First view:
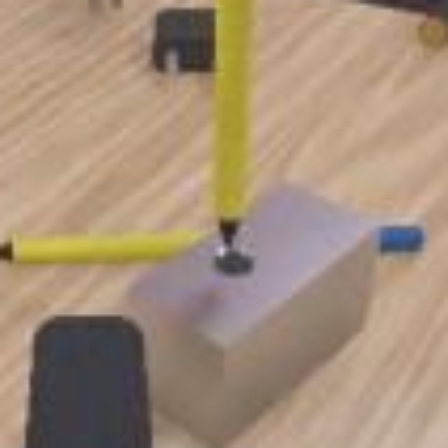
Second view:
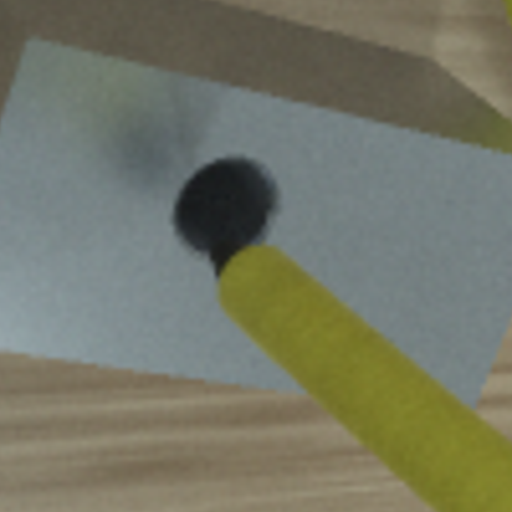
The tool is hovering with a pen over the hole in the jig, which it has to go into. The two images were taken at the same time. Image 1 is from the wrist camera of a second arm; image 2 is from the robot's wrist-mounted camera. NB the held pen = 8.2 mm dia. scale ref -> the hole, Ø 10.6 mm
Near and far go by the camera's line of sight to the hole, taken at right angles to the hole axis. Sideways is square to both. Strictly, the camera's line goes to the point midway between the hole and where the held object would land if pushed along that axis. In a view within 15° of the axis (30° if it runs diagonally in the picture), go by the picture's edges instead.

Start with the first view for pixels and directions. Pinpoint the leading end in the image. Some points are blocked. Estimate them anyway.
(228, 250)

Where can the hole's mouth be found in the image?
(233, 261)

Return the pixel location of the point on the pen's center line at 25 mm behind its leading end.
(230, 159)

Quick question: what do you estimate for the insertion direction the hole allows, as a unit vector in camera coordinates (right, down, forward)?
[0.05, 0.77, 0.63]

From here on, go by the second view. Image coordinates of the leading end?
(209, 241)

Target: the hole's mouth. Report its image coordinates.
(226, 210)

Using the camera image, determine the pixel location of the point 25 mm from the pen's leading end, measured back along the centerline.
(322, 344)

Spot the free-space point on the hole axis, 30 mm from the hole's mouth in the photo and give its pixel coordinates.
(341, 344)

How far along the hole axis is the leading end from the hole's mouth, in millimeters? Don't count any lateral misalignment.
6.5 mm

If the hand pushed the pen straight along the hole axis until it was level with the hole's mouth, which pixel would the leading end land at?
(187, 215)

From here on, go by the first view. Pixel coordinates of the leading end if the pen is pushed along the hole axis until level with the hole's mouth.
(227, 271)

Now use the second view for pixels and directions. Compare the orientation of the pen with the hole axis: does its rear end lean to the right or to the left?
right

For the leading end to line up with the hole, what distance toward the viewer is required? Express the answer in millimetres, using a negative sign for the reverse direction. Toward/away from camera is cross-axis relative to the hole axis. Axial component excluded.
-2.7
